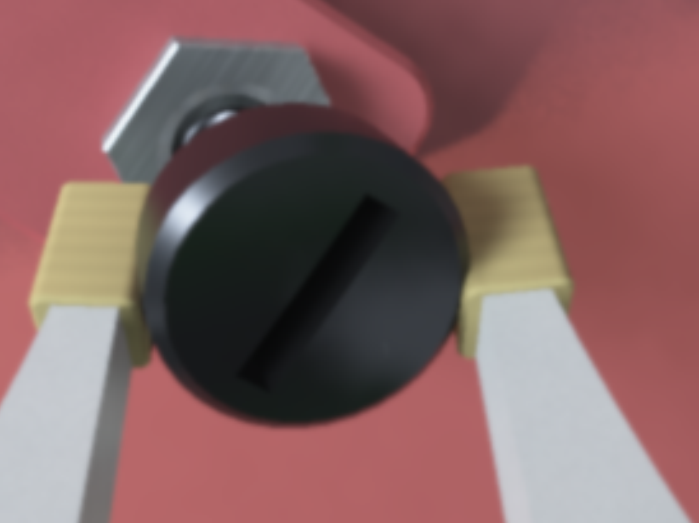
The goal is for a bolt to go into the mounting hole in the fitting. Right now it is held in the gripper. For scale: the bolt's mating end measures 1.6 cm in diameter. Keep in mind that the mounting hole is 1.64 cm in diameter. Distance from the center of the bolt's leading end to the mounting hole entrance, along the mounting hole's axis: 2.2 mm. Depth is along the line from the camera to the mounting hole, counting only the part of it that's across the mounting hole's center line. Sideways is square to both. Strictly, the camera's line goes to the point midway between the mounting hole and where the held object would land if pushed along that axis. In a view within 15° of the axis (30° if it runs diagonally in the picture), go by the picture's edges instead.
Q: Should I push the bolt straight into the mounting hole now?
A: Yes. It's lined up and straight, so push it straight in.
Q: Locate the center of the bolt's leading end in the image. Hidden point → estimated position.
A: [236, 160]
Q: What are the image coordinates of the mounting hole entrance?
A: [233, 155]
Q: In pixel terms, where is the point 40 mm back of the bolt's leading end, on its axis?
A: [308, 281]
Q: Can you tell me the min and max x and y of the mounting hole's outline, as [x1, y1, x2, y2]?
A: [172, 97, 293, 212]
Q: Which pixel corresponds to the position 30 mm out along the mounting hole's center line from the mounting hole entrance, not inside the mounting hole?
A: [277, 235]
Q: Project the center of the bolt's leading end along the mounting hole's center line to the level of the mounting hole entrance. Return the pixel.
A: [234, 155]
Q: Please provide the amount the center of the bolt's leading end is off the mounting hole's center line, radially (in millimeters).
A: 0.1 mm
